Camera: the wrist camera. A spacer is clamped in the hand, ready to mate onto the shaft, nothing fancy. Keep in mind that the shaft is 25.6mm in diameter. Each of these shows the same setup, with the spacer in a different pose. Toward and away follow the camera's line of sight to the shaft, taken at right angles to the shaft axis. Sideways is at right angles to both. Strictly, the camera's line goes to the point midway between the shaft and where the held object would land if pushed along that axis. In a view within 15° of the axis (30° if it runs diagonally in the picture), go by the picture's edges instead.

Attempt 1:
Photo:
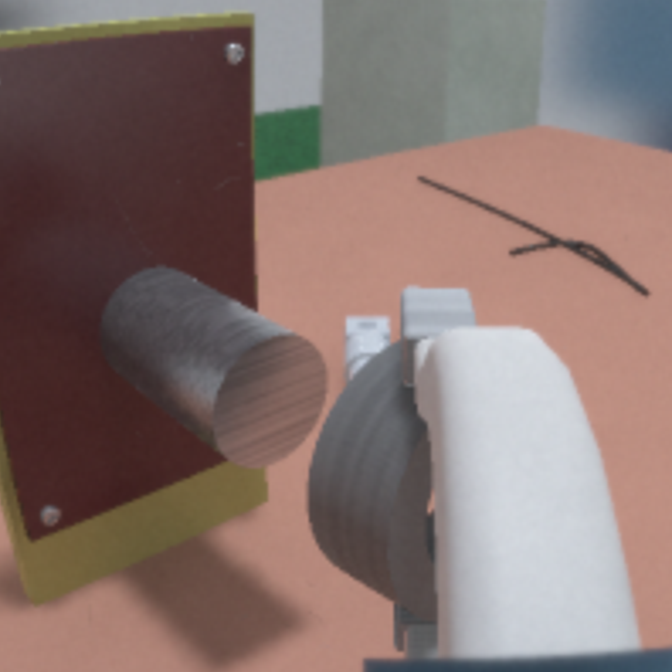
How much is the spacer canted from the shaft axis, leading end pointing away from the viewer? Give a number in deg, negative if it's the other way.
4
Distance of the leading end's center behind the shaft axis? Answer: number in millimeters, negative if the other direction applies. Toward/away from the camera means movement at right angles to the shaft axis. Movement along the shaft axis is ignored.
3.8
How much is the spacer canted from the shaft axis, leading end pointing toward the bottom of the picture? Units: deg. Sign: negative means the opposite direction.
4
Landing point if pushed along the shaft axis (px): (296, 392)
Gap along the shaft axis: 28.3 mm

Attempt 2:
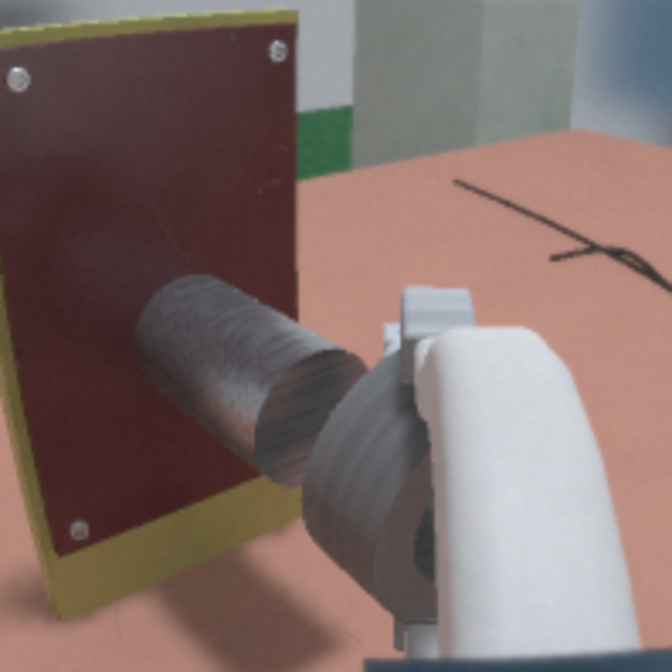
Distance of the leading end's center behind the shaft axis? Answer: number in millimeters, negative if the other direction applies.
3.6
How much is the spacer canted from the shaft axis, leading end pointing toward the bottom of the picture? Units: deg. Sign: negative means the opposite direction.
-5
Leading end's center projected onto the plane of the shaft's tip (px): (340, 410)
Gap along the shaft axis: 16.8 mm
